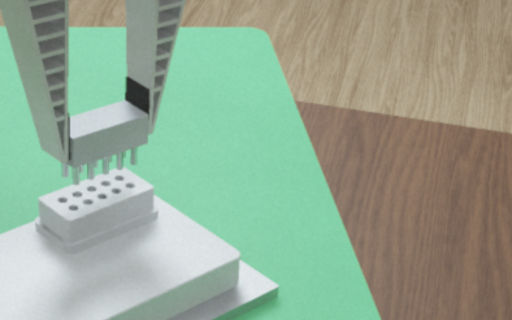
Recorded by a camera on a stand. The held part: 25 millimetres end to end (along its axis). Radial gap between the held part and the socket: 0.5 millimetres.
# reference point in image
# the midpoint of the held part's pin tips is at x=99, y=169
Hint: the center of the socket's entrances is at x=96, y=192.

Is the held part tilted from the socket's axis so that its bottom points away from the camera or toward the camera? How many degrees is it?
Toward, 1°
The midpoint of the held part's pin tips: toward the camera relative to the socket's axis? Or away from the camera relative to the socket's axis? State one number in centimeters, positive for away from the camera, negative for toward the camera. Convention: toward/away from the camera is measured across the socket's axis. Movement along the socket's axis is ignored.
0.04
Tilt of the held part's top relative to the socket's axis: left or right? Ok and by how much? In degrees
Right, 1°
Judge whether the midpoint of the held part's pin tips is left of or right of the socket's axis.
Right
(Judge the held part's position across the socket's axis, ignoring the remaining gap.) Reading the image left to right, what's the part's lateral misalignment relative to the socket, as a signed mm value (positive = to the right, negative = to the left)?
+1.6 mm
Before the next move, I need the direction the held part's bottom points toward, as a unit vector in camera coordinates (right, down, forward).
[-0.11, 0.77, 0.63]
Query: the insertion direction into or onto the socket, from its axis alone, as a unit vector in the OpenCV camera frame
[-0.09, 0.76, 0.65]
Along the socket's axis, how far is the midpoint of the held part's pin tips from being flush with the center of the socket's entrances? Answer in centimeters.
1.16 cm
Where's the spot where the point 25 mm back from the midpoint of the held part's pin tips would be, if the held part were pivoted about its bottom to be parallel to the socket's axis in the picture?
x=98, y=119
